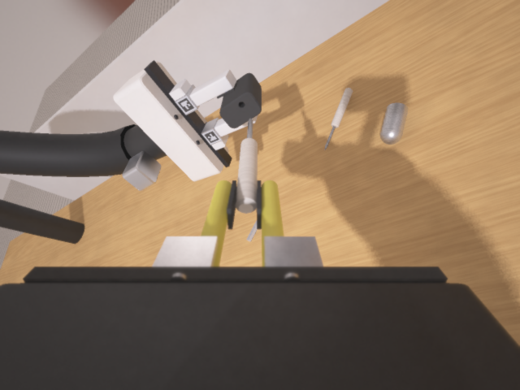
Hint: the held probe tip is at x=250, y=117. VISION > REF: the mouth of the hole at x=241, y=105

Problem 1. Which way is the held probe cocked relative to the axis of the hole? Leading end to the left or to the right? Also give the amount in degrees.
0 deg
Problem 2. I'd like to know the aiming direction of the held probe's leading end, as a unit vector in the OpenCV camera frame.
[0.00, -0.68, 0.74]
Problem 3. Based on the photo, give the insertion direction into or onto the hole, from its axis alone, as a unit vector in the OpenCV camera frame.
[0.00, -0.68, 0.74]
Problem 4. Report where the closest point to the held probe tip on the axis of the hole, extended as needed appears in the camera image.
x=240, y=115
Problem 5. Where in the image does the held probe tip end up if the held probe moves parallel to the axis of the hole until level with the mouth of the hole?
x=251, y=107
